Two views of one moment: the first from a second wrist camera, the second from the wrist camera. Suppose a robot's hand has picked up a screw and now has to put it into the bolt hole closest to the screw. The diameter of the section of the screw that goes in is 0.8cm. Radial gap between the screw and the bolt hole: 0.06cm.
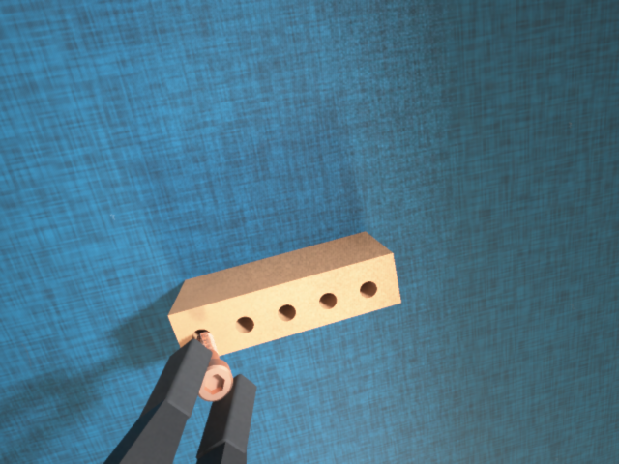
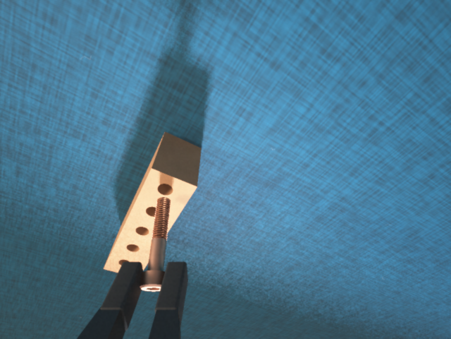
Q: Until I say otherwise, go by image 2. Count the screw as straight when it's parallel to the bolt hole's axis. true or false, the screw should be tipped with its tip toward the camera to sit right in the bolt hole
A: false
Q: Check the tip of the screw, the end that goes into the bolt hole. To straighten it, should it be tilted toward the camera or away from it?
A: Away from it
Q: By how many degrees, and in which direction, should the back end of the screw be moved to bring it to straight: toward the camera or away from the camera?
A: 16°, toward the camera
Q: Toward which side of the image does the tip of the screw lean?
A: Left
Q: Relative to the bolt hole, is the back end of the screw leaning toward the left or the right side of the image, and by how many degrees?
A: Toward the right side, 7 degrees
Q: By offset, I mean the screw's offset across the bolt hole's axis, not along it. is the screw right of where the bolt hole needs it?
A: yes
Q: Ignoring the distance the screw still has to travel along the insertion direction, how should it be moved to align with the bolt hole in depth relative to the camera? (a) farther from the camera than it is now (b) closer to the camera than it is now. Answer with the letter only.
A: b
